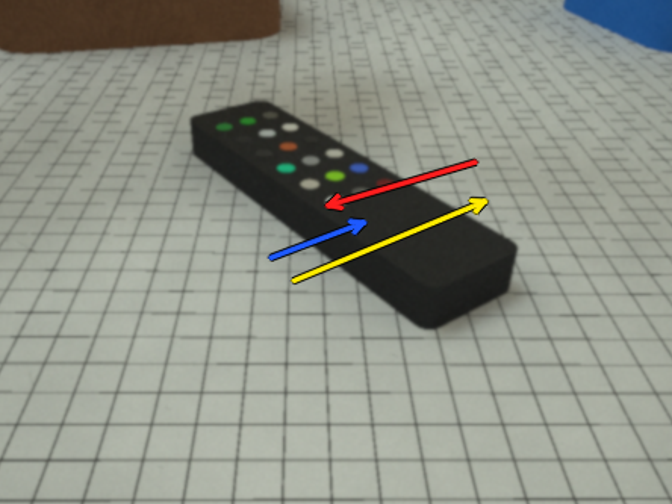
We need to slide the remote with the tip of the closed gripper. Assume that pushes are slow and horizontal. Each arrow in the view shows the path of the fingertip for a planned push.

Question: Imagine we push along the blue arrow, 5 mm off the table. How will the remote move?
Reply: It slides, and turns counterclockwise by about 20° (seen from above).
